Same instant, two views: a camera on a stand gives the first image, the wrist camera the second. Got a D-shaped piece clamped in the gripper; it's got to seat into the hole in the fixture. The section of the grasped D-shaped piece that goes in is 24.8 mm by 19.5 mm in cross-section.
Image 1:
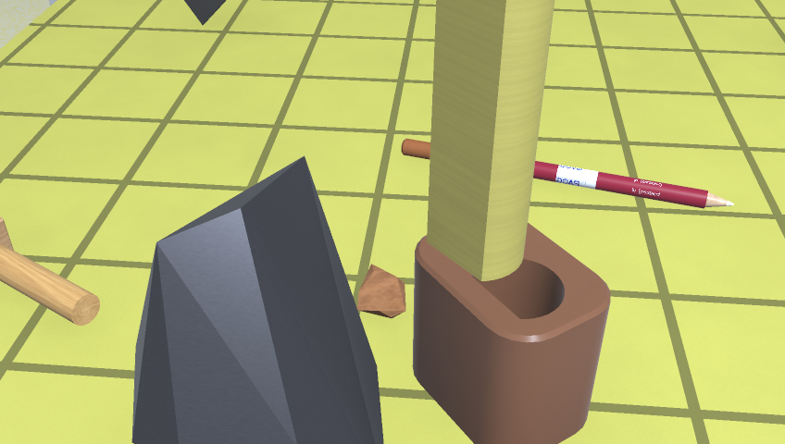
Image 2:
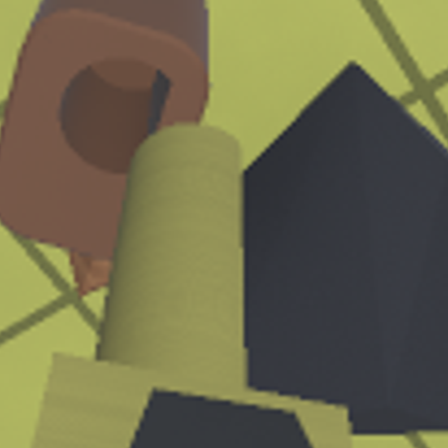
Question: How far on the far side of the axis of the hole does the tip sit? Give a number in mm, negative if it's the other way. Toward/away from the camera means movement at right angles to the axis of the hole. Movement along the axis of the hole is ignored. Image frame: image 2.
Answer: 4.0
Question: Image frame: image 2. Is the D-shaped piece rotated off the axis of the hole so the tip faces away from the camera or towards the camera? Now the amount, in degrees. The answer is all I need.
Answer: 0°
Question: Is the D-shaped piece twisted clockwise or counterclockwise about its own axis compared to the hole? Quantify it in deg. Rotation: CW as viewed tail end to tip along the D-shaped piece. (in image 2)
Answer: Counterclockwise, 6°
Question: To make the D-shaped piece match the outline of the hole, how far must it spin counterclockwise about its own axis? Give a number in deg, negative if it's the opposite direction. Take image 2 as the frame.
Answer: -6
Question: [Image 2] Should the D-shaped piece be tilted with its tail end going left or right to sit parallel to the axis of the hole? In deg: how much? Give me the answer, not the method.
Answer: Right, 1°
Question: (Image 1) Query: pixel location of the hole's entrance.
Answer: (517, 287)
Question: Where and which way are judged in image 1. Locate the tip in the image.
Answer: (474, 250)
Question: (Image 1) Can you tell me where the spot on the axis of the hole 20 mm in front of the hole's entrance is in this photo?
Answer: (523, 227)
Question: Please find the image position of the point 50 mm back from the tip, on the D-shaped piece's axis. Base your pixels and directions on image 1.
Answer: (488, 66)
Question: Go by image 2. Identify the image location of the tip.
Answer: (192, 182)
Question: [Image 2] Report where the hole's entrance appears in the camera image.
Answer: (122, 117)
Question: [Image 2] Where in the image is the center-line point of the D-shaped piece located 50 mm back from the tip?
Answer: (182, 333)
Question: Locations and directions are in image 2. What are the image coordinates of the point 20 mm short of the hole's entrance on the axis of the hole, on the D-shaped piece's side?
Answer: (115, 160)
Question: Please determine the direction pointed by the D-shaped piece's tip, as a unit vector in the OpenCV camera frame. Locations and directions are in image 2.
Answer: [0.05, -0.49, 0.87]
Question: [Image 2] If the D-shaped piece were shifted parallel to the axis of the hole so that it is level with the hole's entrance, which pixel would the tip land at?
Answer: (192, 141)
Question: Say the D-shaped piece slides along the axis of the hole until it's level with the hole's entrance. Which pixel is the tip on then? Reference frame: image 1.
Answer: (470, 306)
